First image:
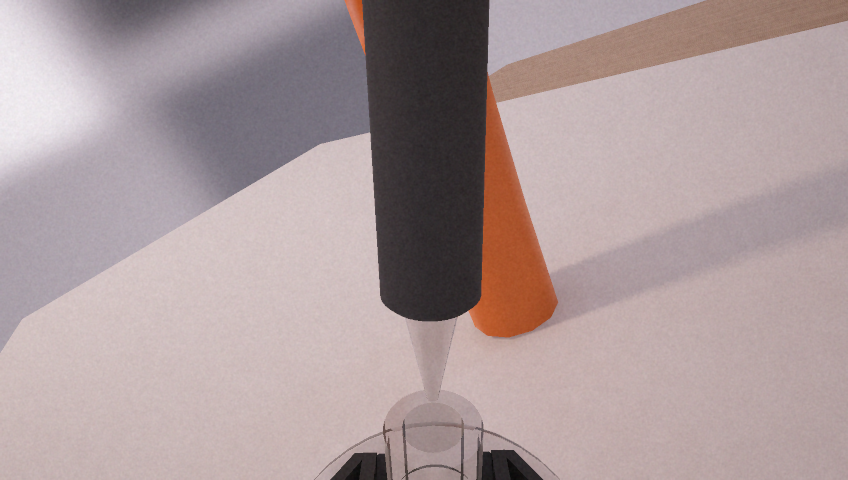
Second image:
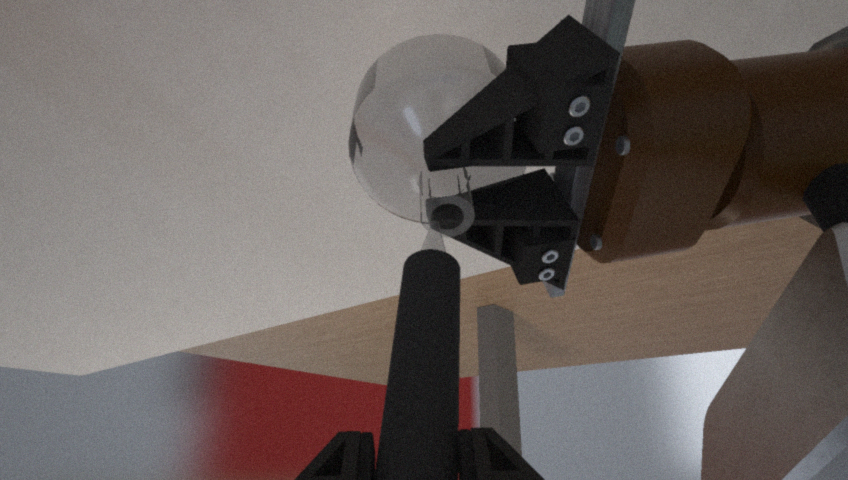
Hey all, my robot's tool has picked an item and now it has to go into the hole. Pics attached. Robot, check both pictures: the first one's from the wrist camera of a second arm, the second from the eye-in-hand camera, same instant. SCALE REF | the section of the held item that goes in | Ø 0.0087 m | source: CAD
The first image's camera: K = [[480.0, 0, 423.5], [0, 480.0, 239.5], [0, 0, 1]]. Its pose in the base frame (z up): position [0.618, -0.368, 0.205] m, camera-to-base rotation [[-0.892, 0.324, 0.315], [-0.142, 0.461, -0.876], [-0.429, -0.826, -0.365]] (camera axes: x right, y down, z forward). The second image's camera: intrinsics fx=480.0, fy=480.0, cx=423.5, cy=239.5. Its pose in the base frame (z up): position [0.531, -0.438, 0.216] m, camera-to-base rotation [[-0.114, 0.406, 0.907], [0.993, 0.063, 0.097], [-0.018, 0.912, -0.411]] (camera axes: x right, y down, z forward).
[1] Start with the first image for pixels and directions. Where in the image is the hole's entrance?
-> (433, 426)

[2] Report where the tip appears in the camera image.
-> (432, 397)

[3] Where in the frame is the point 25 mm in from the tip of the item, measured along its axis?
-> (429, 247)

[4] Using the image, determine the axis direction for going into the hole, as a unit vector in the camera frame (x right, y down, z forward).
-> [0.03, 0.89, 0.46]

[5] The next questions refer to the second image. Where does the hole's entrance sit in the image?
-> (447, 217)

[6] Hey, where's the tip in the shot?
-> (435, 222)

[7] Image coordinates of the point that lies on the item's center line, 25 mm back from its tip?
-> (430, 290)

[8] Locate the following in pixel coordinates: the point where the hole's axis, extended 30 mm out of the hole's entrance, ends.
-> (456, 299)

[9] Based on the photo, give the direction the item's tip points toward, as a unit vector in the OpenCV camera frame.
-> [0.07, -0.66, 0.75]

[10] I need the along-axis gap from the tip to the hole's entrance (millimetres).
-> 2.2

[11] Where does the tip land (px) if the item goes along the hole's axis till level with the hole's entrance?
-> (435, 217)

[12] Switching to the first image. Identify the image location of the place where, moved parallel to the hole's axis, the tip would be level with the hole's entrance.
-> (432, 408)

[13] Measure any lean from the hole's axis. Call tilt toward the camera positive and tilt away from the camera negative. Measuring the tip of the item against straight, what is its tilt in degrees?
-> +6°

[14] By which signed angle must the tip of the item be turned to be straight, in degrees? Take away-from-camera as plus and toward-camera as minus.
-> +6°

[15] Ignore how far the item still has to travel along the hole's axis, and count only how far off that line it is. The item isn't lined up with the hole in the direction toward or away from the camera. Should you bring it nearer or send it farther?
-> Nearer

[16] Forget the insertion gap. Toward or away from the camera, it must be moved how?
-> Toward the camera

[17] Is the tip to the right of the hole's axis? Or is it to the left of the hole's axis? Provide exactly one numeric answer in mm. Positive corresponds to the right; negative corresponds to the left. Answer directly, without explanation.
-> 0.0

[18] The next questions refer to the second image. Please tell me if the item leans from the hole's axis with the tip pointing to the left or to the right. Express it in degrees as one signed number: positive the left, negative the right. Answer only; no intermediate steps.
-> -5

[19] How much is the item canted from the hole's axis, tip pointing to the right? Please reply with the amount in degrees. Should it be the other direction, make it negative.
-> 5
